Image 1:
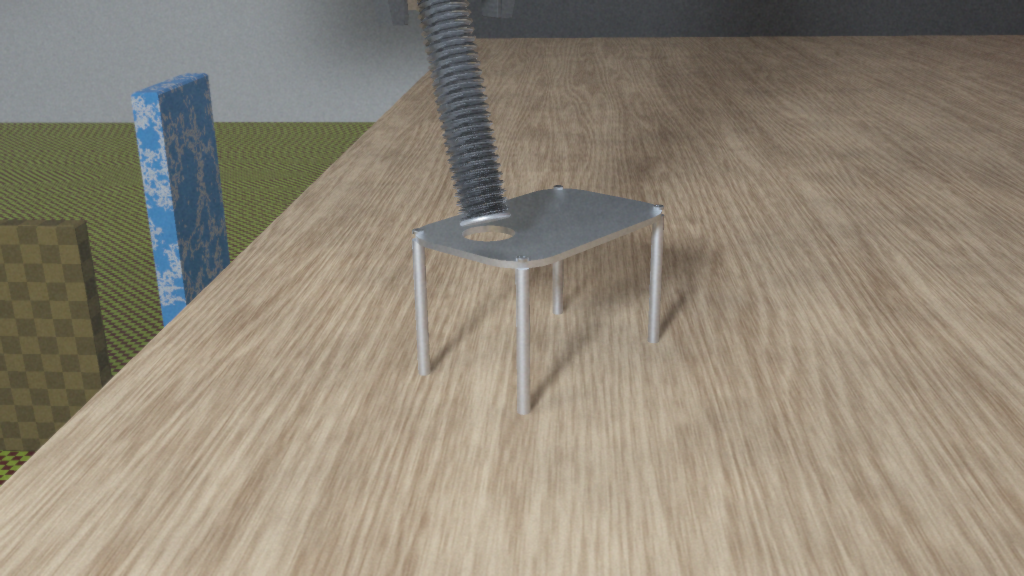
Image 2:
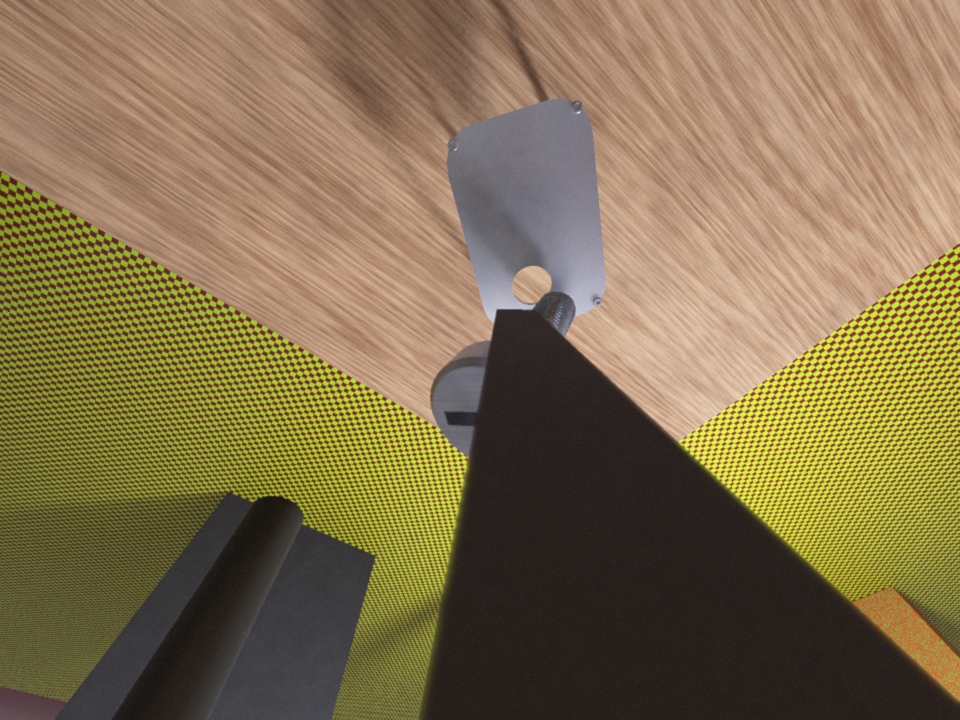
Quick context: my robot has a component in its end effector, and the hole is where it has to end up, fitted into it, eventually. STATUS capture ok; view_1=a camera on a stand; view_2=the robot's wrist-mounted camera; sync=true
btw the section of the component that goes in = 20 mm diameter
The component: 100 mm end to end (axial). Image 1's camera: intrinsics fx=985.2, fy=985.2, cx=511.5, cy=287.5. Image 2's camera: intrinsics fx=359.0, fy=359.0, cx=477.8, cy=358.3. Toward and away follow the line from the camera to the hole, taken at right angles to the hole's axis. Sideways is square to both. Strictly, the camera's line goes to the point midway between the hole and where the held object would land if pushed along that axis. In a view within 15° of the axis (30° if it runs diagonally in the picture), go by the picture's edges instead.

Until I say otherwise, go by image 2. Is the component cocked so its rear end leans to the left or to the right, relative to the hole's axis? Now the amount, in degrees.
Left, 19°

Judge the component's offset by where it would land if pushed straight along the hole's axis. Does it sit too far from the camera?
Yes.

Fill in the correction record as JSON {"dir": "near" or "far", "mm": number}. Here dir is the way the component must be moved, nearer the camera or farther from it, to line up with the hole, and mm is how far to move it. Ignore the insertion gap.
{"dir": "near", "mm": 13.6}

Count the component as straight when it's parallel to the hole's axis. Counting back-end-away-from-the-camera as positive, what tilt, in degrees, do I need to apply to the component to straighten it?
11 degrees

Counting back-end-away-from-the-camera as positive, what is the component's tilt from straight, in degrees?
-11 degrees
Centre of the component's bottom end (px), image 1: (485, 221)
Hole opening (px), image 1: (488, 233)
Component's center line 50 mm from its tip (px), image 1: (459, 89)
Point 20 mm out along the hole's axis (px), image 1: (487, 183)
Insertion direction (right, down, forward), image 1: [0.01, 0.94, 0.34]
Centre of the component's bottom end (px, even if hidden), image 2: (557, 308)
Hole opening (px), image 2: (531, 286)
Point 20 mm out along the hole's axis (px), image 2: (536, 299)
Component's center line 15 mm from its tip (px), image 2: (550, 318)
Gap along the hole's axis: 9.3 mm
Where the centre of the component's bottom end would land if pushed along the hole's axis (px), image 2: (554, 302)
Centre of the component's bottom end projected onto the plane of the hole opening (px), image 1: (486, 245)

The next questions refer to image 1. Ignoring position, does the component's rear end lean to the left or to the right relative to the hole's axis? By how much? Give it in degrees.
Left, 10°

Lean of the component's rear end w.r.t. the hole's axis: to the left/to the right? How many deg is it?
Left, 10°

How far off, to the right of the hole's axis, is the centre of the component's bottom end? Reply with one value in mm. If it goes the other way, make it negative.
-0.9

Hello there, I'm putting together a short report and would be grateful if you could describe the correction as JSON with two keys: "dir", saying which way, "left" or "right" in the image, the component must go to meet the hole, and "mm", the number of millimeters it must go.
{"dir": "right", "mm": 0.9}
